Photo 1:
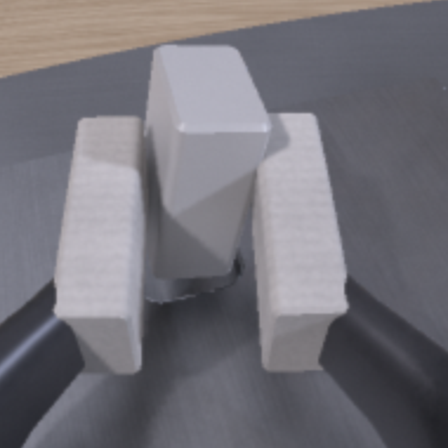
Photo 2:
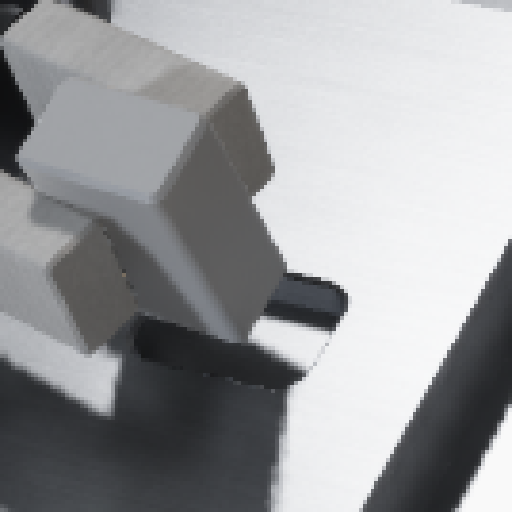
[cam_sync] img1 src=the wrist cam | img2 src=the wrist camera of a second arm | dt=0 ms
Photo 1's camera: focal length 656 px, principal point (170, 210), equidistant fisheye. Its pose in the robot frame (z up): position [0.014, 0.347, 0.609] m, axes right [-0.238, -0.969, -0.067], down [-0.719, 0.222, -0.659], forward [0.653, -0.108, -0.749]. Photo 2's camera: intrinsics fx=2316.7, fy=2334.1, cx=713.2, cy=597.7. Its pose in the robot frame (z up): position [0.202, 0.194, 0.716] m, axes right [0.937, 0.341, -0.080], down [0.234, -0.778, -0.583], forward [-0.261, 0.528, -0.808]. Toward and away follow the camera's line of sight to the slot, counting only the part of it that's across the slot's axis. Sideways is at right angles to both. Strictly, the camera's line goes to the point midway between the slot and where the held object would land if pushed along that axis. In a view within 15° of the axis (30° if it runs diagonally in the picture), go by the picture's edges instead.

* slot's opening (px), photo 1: (178, 236)
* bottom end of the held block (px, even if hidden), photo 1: (181, 233)
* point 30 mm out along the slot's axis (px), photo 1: (164, 82)
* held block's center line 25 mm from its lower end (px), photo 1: (208, 95)
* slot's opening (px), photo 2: (238, 319)
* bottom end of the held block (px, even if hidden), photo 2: (201, 284)
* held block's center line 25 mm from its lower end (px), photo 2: (117, 148)
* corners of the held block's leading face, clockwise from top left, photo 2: (160, 228), (285, 266), (243, 342), (117, 302)
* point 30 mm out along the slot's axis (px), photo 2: (164, 116)
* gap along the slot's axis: 5 mm
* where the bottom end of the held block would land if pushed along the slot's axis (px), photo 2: (212, 313)
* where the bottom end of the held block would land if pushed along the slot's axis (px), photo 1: (183, 252)
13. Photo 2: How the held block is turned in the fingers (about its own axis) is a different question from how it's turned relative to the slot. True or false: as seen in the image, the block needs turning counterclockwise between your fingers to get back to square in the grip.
False
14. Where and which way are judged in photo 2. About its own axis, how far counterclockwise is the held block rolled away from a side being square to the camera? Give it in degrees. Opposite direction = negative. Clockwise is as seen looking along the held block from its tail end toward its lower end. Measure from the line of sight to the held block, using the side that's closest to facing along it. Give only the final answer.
36
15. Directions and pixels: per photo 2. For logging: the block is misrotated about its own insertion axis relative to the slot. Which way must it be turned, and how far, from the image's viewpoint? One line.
counterclockwise 4 degrees
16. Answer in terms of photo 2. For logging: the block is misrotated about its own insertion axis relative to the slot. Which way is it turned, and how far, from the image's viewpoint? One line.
clockwise 4 degrees
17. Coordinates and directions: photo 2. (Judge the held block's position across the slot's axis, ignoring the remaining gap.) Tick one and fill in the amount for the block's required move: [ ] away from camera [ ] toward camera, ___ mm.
Toward camera, 2 mm
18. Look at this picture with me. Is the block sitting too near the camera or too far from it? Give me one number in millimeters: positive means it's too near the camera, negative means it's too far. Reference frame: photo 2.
-2 mm
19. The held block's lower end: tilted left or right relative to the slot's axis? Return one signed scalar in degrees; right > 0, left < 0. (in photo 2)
7
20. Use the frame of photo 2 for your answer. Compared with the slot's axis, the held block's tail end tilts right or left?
left
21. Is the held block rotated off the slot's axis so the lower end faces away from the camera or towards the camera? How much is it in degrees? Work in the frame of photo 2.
away, 8°
